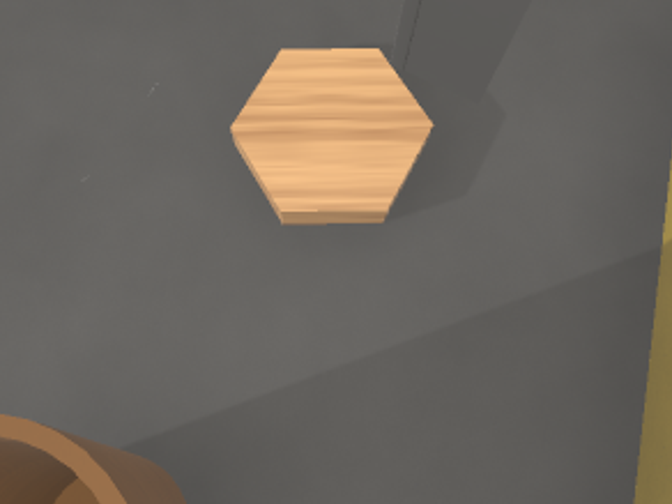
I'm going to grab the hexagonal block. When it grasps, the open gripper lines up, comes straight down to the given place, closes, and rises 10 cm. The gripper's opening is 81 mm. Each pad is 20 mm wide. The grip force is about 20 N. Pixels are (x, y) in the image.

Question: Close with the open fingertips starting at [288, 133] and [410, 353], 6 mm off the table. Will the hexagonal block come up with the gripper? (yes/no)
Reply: no
